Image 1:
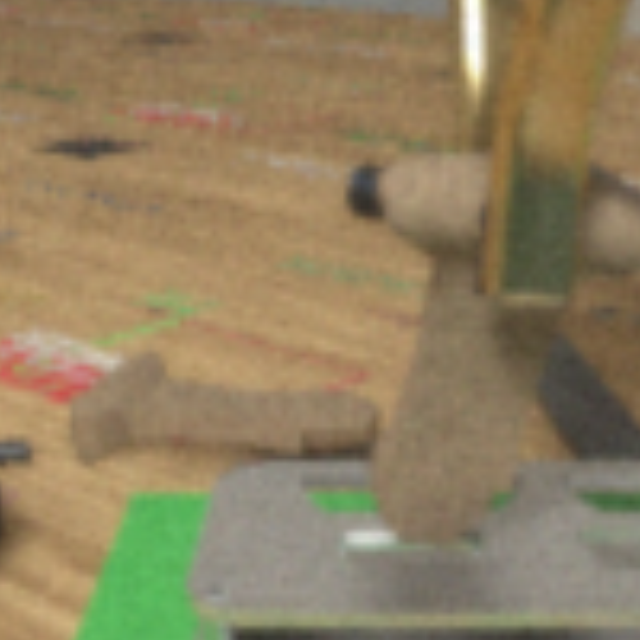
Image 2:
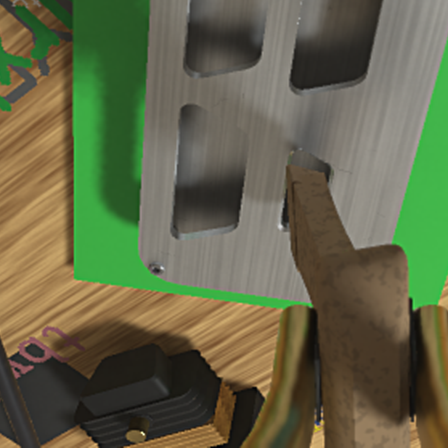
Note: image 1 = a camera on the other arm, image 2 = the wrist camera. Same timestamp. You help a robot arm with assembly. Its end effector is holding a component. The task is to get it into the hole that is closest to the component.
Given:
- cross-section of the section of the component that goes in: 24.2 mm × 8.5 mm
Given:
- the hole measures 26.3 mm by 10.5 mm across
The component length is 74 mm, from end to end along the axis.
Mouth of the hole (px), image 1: (410, 549)
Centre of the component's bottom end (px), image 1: (422, 536)
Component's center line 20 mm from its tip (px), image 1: (450, 448)
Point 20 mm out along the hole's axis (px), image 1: (410, 445)
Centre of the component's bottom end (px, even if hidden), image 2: (299, 190)
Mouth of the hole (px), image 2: (305, 194)
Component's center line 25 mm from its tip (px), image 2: (318, 242)
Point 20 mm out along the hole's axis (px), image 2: (299, 249)
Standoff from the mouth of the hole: 1.6 mm
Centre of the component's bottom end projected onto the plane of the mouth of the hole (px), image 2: (299, 186)
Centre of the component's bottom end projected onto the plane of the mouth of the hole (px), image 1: (422, 544)
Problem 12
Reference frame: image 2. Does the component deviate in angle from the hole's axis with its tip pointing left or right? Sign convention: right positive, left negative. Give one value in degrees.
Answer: -14
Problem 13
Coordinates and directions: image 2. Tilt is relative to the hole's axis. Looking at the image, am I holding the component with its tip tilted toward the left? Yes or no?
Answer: Yes
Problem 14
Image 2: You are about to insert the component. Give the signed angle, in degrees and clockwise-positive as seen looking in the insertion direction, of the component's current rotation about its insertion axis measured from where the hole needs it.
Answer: -11°
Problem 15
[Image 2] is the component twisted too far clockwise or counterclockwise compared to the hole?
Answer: counterclockwise
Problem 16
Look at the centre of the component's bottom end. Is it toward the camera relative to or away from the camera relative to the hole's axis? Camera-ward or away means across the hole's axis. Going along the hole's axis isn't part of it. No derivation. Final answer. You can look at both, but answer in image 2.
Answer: Toward
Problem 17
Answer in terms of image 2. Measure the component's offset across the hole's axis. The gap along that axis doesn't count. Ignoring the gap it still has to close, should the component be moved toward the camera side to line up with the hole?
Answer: No
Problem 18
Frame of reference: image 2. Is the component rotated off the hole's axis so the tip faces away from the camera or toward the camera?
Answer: Away
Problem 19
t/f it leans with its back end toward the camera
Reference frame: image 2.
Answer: true
